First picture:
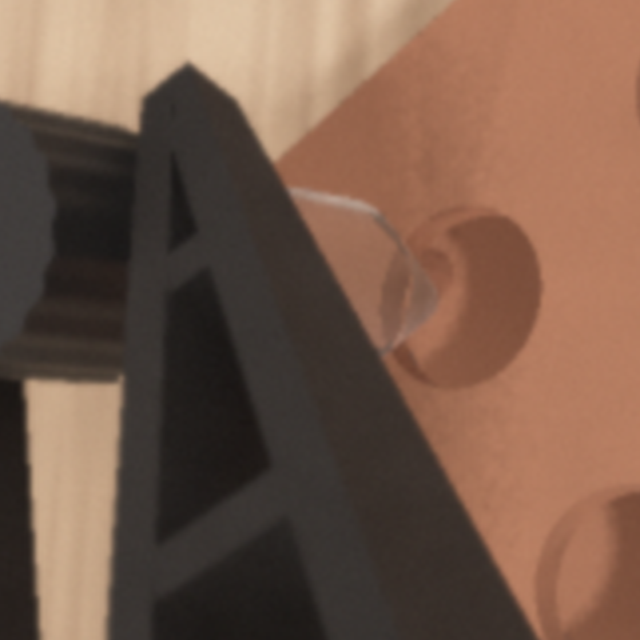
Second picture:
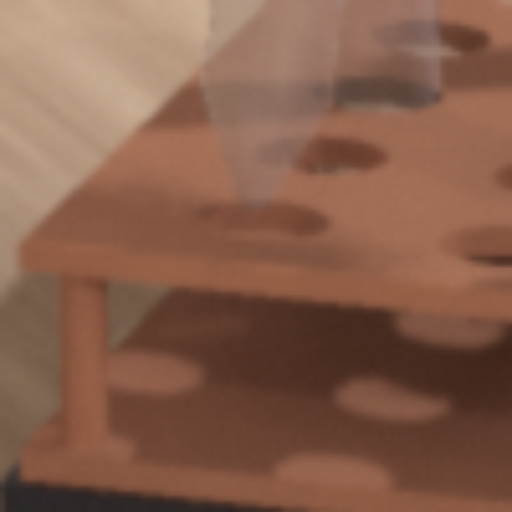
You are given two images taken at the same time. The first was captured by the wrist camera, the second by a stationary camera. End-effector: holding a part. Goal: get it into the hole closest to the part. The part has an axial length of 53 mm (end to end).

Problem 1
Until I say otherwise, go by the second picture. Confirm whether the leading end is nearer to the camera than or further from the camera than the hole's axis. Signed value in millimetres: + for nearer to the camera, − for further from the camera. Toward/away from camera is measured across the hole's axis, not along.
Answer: +1.8

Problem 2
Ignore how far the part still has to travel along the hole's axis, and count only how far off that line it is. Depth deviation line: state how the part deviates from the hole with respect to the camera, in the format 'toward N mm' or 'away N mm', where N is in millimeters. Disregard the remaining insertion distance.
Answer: toward 1.8 mm

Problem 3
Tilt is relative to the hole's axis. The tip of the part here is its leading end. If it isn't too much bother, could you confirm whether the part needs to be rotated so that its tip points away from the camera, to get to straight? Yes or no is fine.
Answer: No

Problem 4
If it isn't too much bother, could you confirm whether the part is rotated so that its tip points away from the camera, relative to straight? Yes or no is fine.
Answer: Yes

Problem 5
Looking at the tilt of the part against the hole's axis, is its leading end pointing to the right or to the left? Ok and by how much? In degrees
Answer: 6 degrees left
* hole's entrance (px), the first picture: [458, 296]
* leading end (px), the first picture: [420, 300]
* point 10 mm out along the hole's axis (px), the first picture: [388, 269]
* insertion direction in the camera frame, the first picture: [0.67, 0.25, 0.70]
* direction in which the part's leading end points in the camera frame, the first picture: [0.66, 0.12, 0.74]
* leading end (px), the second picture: [252, 201]
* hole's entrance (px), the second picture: [261, 220]
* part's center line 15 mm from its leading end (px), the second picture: [268, 69]
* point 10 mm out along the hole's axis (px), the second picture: [262, 129]
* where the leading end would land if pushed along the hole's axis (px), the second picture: [252, 224]
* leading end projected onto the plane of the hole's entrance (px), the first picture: [438, 307]

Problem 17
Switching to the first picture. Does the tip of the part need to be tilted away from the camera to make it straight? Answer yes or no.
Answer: no
